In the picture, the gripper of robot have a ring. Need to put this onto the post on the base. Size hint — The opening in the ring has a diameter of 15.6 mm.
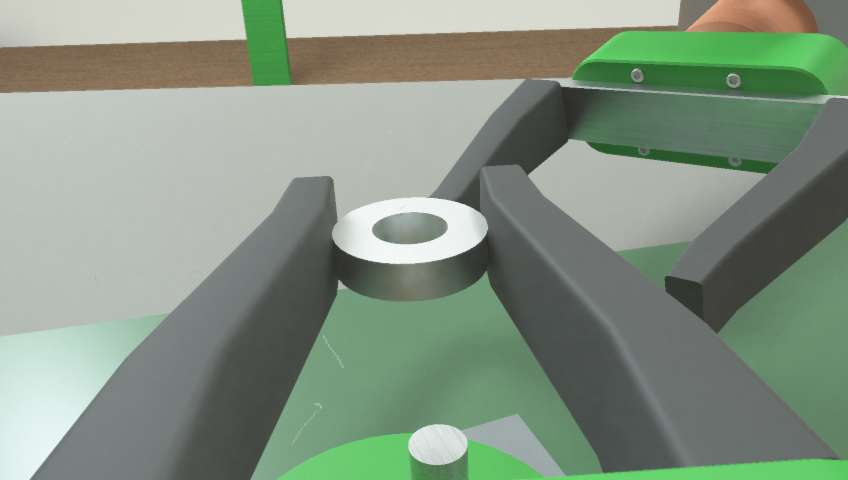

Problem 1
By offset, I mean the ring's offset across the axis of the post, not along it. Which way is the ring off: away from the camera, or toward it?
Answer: away
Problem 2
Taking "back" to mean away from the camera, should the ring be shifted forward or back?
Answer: forward
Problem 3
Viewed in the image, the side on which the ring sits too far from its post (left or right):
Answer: Left
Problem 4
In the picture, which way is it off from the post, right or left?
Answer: left
